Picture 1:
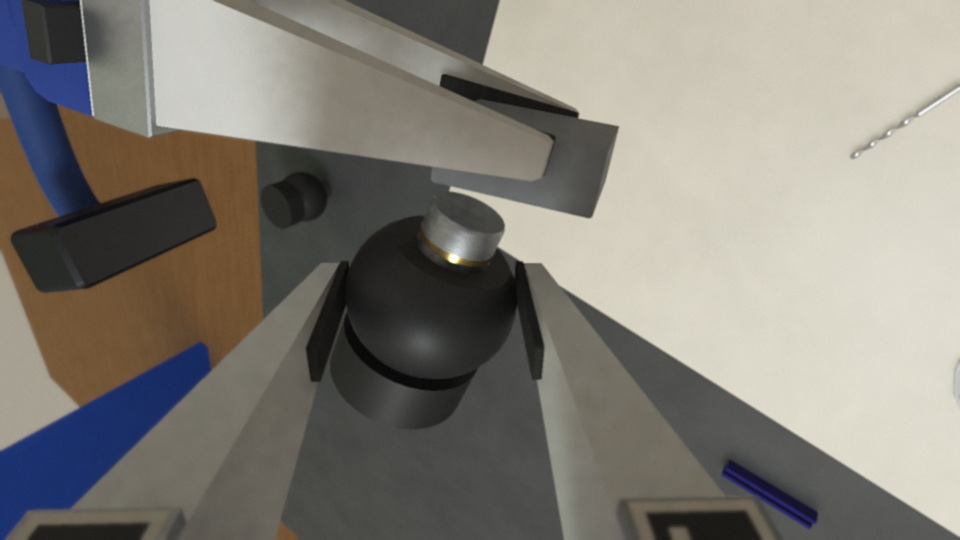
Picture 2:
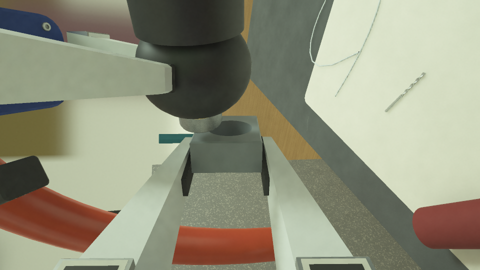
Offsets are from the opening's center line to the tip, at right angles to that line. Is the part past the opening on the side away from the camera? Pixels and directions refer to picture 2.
No
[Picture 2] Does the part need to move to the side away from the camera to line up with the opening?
Yes
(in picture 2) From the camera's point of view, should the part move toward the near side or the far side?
Toward the far side.
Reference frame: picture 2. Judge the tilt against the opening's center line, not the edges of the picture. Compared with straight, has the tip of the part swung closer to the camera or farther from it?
farther
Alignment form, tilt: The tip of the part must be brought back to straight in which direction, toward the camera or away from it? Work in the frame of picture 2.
The tip must be brought back 15° toward the camera.
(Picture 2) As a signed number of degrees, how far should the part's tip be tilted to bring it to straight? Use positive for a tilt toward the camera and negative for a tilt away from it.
+15°
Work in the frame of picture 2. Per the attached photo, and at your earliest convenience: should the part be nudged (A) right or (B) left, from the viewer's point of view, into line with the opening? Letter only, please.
A
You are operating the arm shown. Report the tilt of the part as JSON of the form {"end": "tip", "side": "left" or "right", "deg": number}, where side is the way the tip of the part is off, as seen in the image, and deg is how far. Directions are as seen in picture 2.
{"end": "tip", "side": "right", "deg": 2}
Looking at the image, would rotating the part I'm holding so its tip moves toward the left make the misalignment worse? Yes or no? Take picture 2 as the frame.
No
